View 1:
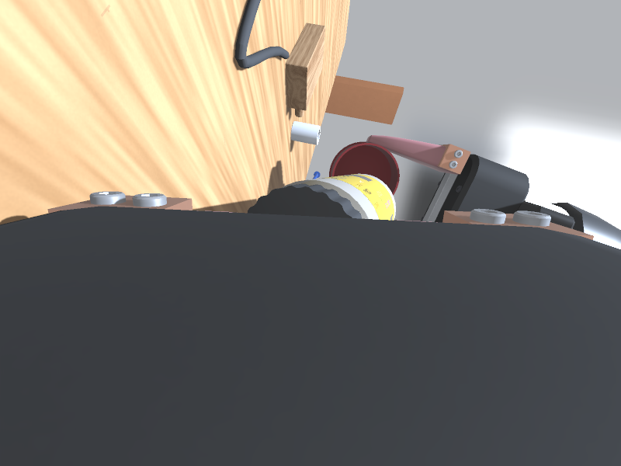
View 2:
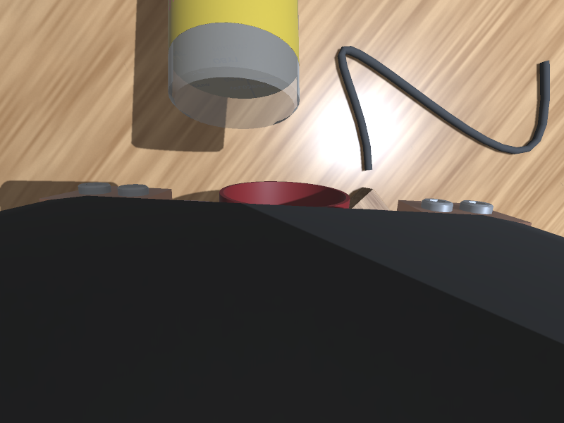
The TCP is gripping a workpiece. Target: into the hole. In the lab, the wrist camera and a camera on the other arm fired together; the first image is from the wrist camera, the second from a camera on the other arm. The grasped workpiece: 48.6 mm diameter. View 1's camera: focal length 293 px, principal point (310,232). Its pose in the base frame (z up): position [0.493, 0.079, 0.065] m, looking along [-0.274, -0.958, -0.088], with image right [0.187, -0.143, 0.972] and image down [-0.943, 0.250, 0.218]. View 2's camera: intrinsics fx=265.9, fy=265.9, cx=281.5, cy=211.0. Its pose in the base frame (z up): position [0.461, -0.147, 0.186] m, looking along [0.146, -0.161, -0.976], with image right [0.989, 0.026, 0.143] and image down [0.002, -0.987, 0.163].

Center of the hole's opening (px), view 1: (365,178)
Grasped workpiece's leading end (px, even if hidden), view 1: (359,209)
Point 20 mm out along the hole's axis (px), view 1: (369,180)
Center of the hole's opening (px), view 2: (284,191)
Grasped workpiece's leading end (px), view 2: (236,108)
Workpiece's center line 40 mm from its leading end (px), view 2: (235,8)
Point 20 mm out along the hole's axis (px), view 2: (287,141)
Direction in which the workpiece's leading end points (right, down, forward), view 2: [0.01, 1.00, -0.04]
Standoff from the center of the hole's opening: 31.5 mm
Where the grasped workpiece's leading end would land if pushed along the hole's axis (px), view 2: (236,189)
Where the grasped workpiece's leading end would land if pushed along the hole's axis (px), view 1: (354,201)
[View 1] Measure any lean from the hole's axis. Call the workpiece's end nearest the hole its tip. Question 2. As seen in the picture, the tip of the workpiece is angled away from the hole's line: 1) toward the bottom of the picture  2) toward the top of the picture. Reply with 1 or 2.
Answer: 1
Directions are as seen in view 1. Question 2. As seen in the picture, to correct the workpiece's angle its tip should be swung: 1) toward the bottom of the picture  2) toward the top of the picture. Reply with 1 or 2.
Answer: 2
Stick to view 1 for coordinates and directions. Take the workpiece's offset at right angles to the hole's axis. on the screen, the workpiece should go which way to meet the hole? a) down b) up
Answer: b
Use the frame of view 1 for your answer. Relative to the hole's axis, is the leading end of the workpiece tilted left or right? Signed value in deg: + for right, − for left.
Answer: 18
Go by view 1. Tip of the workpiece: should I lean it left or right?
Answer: Left.
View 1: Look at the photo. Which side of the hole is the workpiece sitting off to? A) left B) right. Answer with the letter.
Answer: A
